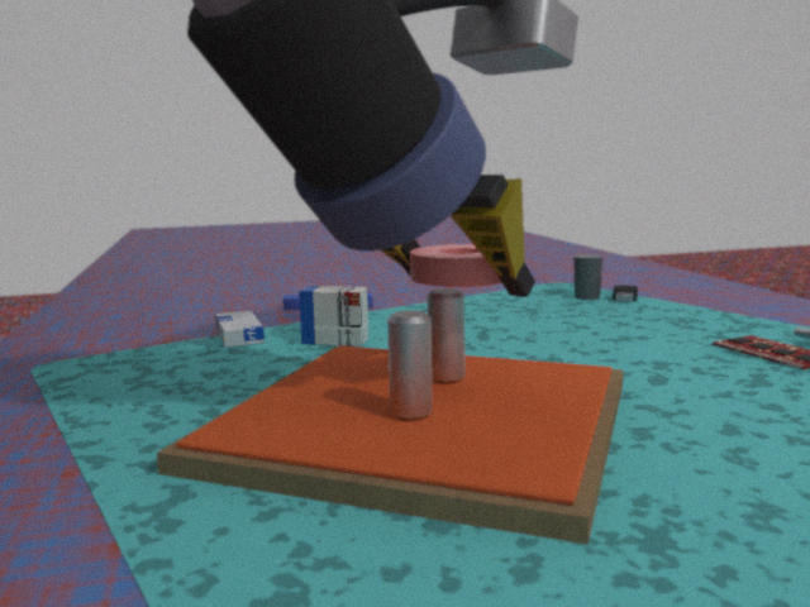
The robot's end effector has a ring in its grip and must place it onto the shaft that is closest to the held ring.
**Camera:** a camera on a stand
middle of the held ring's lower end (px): x=460, y=278
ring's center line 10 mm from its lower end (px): x=460, y=255
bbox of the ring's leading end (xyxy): [410, 270, 511, 287]
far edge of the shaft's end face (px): x=445, y=288
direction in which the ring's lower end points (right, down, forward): [0.02, 0.98, 0.20]
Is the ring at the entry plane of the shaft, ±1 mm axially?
no
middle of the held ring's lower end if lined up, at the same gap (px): x=445, y=277
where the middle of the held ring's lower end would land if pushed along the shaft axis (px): x=460, y=291
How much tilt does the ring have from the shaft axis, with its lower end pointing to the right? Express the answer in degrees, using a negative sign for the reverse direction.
0.0
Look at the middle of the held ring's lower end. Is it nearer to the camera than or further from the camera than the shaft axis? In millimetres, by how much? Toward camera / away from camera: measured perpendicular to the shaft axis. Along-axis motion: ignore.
Hard to tell from this view: probably between 11 mm nearer and 1 mm further. I'd look again from closer, or from another side.
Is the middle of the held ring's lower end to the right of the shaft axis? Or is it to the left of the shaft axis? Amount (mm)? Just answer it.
right, 7 mm
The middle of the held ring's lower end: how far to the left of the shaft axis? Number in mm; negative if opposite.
-7
